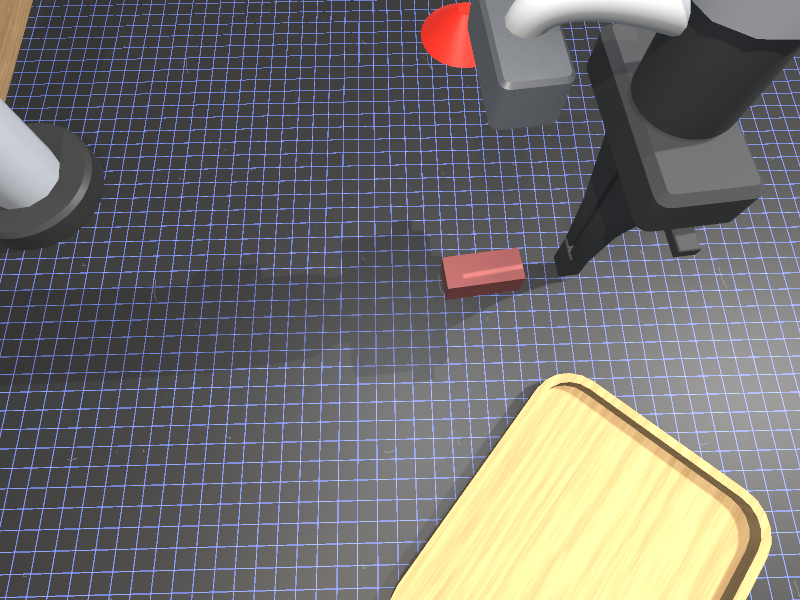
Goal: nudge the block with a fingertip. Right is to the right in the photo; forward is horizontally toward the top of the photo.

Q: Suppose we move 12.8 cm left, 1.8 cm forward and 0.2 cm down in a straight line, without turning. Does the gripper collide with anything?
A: Yes
